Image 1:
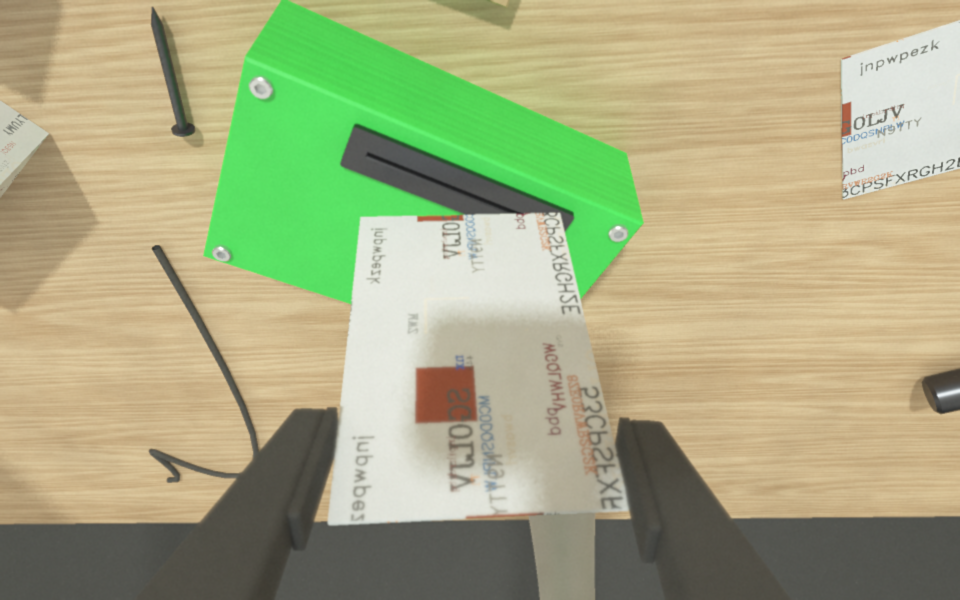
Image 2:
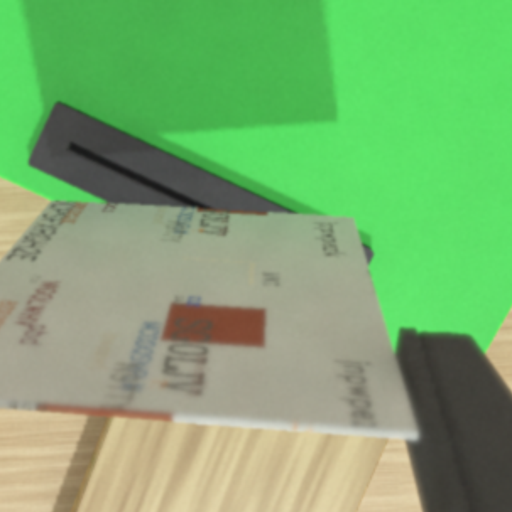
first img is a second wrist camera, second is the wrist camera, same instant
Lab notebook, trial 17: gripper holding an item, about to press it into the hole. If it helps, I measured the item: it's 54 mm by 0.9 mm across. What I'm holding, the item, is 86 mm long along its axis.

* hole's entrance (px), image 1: x=460, y=192
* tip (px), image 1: x=461, y=215
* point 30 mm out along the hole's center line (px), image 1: x=454, y=264
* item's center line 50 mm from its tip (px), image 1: x=470, y=359
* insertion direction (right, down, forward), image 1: [0.03, -0.71, 0.71]
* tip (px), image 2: x=200, y=210
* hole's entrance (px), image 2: x=202, y=208
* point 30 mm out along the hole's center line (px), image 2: x=206, y=256
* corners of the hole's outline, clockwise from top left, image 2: x=75, y=145, x=328, y=264, x=325, y=270, x=72, y=152
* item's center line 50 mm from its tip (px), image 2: x=176, y=301
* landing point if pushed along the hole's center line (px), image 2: x=199, y=199
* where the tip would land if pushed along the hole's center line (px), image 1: x=462, y=197
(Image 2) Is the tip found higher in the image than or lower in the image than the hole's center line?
higher
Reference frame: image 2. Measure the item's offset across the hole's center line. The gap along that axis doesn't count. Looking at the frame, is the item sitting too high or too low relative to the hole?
Too high
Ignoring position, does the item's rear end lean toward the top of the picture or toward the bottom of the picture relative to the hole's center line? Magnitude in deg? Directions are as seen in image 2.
up, 1 degree
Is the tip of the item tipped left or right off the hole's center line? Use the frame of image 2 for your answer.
right
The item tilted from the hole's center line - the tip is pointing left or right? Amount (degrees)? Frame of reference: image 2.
right, 5 degrees
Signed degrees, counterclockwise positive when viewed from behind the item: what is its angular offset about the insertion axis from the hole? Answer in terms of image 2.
+24
